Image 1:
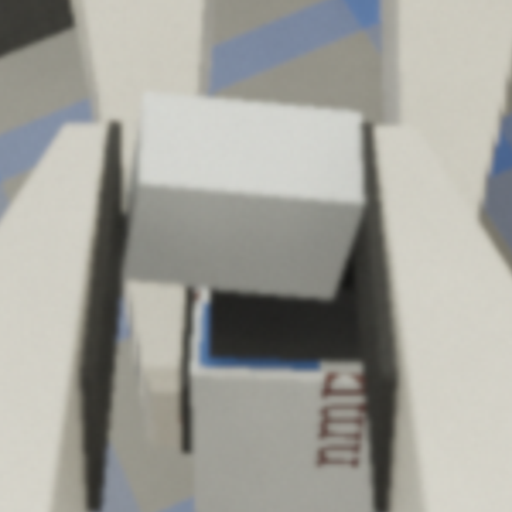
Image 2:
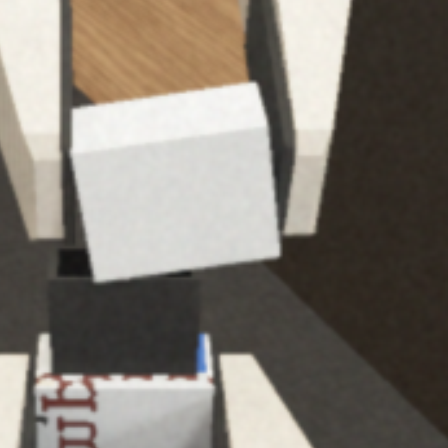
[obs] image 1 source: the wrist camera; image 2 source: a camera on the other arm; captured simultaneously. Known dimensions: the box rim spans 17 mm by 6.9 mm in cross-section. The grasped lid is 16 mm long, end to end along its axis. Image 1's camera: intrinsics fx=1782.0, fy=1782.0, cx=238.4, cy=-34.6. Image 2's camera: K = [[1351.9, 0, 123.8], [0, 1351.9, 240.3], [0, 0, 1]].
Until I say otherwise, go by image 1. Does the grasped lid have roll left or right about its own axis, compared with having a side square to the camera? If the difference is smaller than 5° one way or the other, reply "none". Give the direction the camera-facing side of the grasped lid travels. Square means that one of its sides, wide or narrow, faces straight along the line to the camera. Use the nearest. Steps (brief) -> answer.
Across its leading end, its midline runs from [123, 237] to [330, 255]
Square to the camera, that would run from [126, 220] to [328, 273]
So it's rolled about 11° right
Final answer: Right
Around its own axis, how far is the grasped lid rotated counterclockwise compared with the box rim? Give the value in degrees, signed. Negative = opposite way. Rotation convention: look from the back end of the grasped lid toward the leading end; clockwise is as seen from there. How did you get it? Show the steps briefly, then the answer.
Across its leading end, its midline runs from [123, 237] to [330, 255]
Matched to the box rim, that would run from [123, 234] to [330, 258]
So it's rolled about 2° counterclockwise
Final answer: 2
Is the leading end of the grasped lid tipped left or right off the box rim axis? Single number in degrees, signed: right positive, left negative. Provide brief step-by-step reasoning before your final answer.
Leading end at [227, 246]
10 mm back along its center line: [242, 187]
If it were straight, that would be at [227, 186]
The difference has a component of 15.2 px right
At about 10.73 px/mm, that's 15.2 / 10.73 = 1.4 mm
Its back end leans asin(1.4 / 10) = 8° that way, so its leading end points left
Final answer: -8
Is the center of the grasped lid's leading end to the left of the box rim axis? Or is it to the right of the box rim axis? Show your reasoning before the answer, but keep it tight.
Leading end at [227, 246], box rim at [296, 260]
Gap along the axis ≈ 2.1 mm
Pushed straight on, it lands at [227, 258]
Its miss has a component of 68.5 px left
Scale that way ≈ 10.2 px/mm
Offset = 68.5 / 10.2 = 6.7 mm
Final answer: Left
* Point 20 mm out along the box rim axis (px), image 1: [302, 136]
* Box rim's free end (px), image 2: [124, 262]
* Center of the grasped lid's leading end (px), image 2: [184, 246]
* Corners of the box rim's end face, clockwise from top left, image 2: [50, 246], [198, 246], [201, 279], [47, 279]
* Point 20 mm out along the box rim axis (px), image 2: [124, 102]
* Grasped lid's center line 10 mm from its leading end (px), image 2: [173, 169]
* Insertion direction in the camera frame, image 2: [0.00, 0.85, 0.53]
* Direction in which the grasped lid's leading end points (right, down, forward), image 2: [0.14, 0.84, 0.53]
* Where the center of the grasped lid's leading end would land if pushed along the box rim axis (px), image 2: [183, 261]
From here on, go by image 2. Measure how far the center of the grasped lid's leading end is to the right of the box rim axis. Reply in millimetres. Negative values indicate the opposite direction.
6.7
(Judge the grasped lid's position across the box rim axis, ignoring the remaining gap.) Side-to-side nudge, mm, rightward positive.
-6.7 mm
